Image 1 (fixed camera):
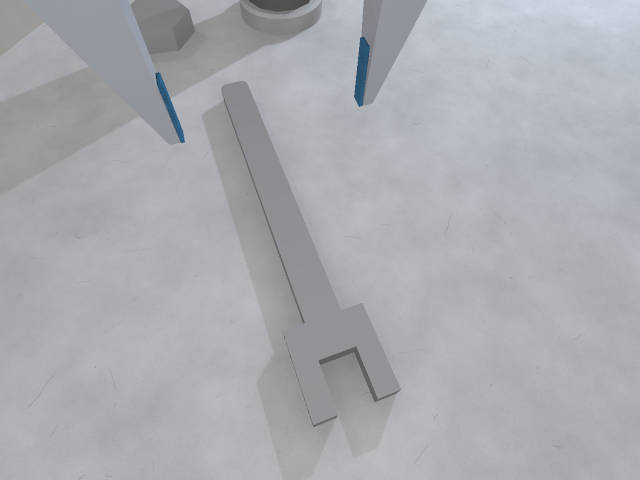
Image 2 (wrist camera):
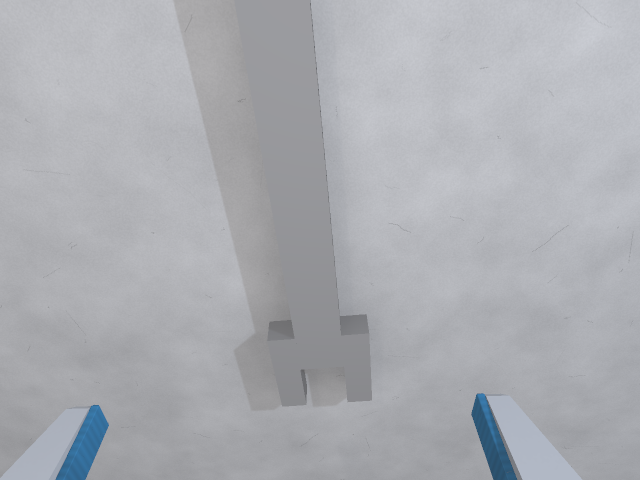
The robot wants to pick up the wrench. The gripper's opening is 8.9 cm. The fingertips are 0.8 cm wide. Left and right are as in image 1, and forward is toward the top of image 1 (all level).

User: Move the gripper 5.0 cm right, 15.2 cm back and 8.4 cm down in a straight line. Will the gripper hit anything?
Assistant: No
